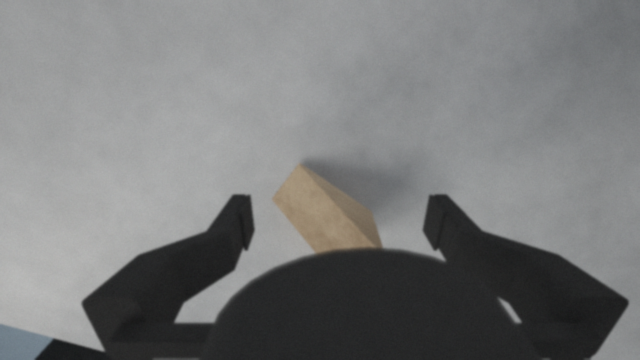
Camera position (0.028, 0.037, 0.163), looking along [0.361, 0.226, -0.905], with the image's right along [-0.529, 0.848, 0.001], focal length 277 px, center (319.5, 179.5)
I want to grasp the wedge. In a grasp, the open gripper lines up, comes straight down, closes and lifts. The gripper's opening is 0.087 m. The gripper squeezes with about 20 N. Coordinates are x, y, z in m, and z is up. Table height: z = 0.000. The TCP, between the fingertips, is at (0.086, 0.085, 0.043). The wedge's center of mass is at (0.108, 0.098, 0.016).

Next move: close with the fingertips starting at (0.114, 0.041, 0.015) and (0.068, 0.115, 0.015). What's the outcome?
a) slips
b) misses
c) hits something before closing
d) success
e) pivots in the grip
a
